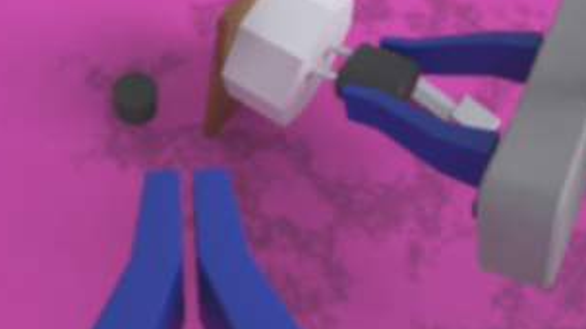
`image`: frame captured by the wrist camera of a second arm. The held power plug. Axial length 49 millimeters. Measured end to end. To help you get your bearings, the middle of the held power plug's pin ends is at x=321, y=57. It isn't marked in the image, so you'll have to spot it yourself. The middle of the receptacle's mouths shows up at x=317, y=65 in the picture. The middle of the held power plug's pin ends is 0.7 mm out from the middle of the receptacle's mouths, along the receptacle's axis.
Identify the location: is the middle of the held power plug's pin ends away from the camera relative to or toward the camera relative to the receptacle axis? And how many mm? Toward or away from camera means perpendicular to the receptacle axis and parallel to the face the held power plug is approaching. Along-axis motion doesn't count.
Can't tell exactly from this view: somewhere between 26.0 mm toward and 4.0 mm toward. A closer look or another angle would help.

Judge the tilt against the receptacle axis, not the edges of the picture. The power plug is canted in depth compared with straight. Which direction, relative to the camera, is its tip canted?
Away from the camera

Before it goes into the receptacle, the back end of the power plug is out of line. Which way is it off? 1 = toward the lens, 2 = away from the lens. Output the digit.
1

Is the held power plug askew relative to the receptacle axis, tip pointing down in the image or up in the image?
down

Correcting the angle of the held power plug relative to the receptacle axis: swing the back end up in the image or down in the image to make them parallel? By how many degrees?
down, 6.7°
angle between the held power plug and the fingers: 14.4°
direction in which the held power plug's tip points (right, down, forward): [-0.80, -0.36, 0.48]
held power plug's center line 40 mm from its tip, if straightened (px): x=390, y=96
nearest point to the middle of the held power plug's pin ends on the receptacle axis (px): x=318, y=65
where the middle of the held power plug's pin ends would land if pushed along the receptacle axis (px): x=319, y=56
